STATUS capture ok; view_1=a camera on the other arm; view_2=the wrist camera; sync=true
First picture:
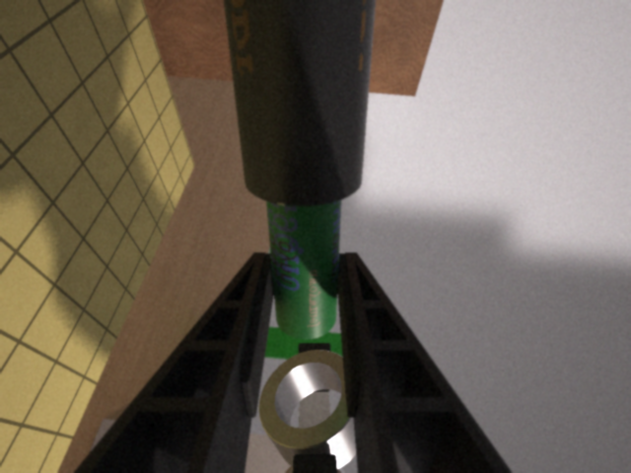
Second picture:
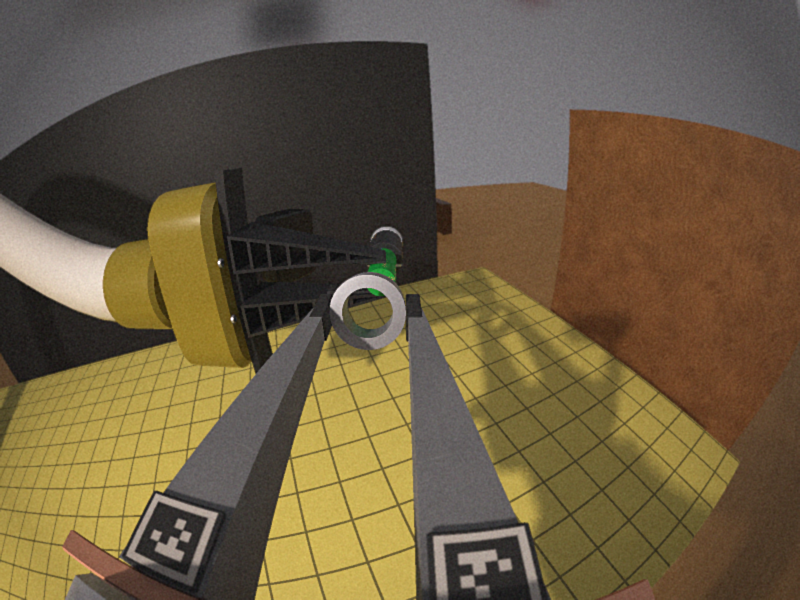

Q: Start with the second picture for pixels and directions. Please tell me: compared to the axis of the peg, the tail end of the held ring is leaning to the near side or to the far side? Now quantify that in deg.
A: 16 degrees to the near side
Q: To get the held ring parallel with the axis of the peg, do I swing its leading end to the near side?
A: Yes
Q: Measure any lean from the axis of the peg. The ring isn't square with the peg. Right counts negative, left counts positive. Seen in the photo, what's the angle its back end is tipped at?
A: 3°
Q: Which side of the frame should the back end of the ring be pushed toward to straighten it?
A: Right
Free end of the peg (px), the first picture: [306, 315]
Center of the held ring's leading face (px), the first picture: [307, 392]
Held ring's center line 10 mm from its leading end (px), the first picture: [317, 411]
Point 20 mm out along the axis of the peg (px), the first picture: [307, 365]
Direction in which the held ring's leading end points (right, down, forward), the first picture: [-0.28, -0.81, -0.51]
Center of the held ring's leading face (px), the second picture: [370, 306]
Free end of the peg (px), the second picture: [380, 282]
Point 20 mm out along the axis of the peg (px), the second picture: [378, 298]
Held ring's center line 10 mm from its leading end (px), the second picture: [368, 311]
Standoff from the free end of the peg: 28.3 mm
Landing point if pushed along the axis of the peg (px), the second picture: [374, 282]
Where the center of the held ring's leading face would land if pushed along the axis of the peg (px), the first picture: [306, 324]
